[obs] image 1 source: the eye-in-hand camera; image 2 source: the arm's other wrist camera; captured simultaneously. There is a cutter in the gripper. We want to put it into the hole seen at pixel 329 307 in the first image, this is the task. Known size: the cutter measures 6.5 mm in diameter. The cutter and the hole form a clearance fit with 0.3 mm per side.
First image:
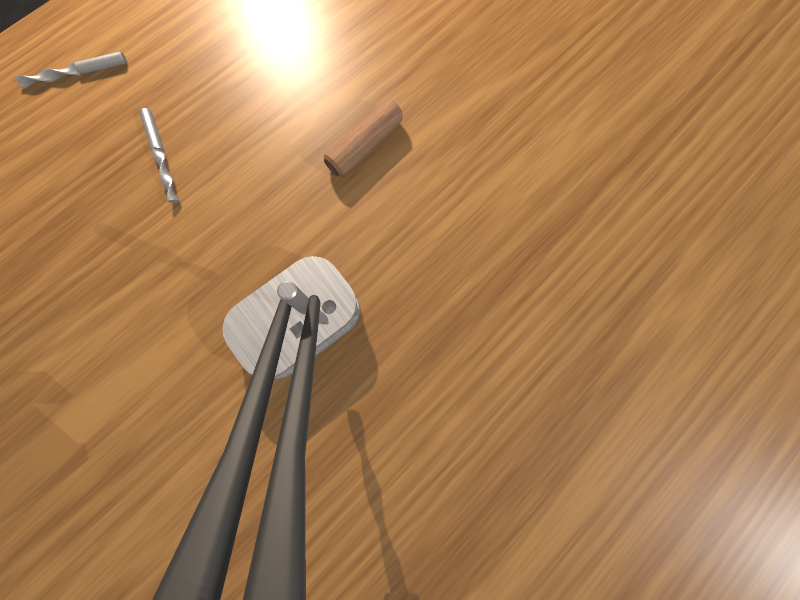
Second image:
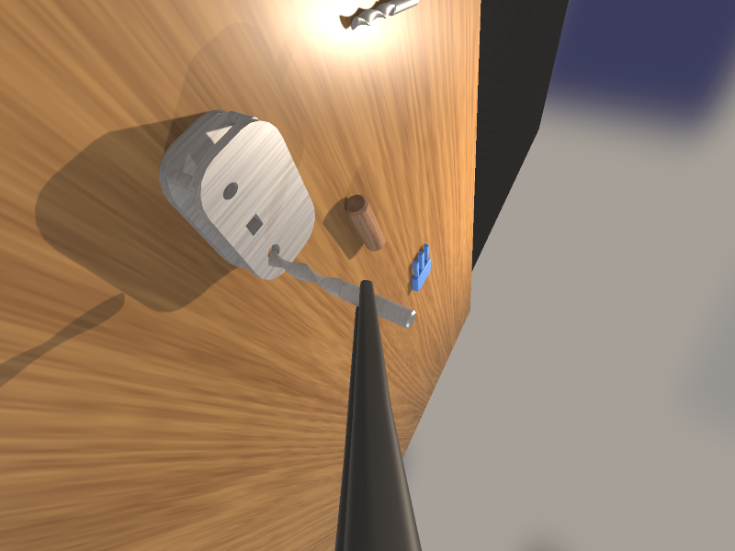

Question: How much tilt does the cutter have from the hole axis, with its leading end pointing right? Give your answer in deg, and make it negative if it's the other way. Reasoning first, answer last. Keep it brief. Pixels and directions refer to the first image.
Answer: Leading end at (322, 321)
50 mm back along its center line: (295, 297)
If it were straight, that would be at (295, 297)
The difference has a component of 0.4 px left
At about 2.83 px/mm, that's 0.4 / 2.83 = 0.1 mm
Its rear end leans asin(0.1 / 50) = 0° that way
Final answer: 0
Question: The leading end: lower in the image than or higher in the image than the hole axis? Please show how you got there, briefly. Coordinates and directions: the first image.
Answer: Leading end at (322, 321), hole at (329, 307)
Gap along the axis ≈ 5.9 mm
Pushed straight in, it lands at (324, 323)
Its miss has a component of 16.2 px down in the image
Scale that way ≈ 2.0 px/mm
Offset = 16.2 / 2.0 = 8.1 mm
Final answer: lower
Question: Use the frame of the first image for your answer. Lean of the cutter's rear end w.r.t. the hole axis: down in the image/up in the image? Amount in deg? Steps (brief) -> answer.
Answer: Leading end at (322, 321)
50 mm back along its center line: (295, 297)
If it were straight, that would be at (295, 297)
The difference has a component of 0.0 px down in the image
At about 2.76 px/mm, that's 0.0 / 2.76 = 0.0 mm
Its rear end leans asin(0.0 / 50) = 0° that way
Final answer: 0°
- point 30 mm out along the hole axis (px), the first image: (317, 292)
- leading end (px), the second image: (271, 257)
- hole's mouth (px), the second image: (274, 252)
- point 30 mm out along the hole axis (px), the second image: (332, 277)
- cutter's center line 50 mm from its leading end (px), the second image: (381, 306)
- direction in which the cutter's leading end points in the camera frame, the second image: [-0.86, -0.35, 0.37]
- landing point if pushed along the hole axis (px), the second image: (259, 252)
